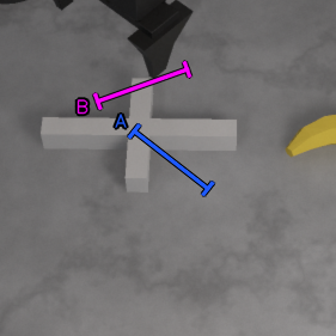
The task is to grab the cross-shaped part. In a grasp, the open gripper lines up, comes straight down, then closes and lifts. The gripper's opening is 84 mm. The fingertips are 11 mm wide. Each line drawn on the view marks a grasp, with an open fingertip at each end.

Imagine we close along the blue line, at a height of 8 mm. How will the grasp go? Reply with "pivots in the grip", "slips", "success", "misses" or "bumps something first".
bumps something first
